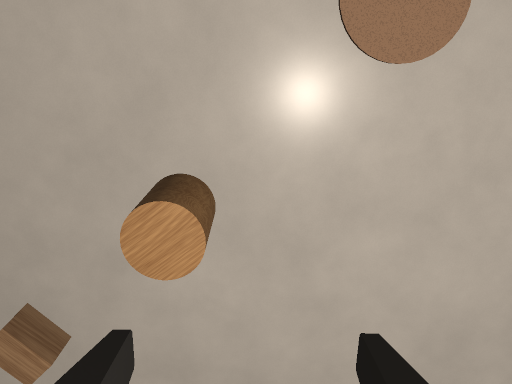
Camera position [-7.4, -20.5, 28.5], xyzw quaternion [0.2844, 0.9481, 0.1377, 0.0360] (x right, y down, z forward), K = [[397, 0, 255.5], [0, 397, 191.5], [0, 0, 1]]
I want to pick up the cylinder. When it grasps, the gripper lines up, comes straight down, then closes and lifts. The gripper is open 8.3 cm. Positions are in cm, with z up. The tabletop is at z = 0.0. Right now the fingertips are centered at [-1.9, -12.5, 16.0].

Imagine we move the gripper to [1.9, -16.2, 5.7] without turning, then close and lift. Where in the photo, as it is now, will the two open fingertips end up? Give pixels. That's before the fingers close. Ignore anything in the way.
[95, 223] and [232, 226]

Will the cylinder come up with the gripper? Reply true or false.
true

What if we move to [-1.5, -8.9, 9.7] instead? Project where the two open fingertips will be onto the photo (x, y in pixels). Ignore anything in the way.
[203, 321] and [354, 324]

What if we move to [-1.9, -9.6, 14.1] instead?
[188, 365] and [378, 368]

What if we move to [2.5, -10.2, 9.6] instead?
[130, 338] and [280, 340]
